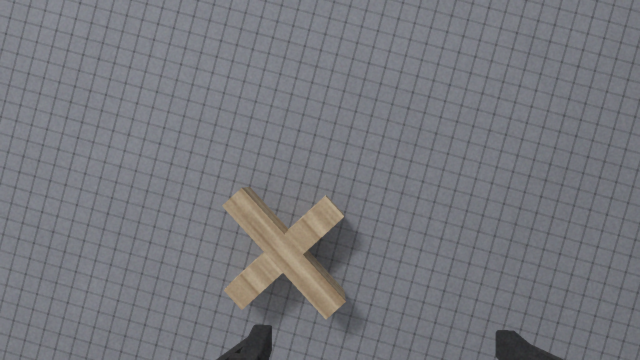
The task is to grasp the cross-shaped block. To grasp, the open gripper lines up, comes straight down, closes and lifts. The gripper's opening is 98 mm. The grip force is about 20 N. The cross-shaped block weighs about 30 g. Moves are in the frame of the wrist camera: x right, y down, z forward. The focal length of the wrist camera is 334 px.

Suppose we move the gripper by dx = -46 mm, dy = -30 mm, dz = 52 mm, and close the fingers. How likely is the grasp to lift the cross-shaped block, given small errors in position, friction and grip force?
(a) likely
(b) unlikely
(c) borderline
a

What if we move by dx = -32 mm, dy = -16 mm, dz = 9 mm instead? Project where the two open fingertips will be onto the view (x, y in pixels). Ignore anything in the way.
(206, 295) and (415, 299)

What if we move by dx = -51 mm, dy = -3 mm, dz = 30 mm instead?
(185, 307) and (369, 311)
